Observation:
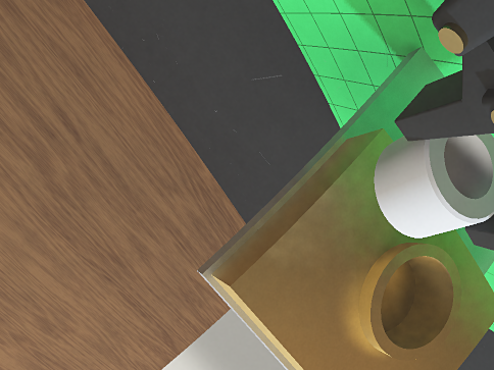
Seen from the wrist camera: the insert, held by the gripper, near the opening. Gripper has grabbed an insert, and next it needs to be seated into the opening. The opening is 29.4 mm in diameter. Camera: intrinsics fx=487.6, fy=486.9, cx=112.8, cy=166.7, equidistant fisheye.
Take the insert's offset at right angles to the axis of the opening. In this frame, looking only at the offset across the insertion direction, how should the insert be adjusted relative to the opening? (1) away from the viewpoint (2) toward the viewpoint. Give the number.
1
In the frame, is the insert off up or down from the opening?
up
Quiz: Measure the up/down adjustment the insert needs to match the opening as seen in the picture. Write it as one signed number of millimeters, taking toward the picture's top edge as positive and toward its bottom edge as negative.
-32 mm
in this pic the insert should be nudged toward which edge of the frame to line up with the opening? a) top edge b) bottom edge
b
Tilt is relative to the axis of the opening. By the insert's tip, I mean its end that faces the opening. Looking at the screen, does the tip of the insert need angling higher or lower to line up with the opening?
Higher
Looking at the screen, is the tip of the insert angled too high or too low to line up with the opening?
Too low
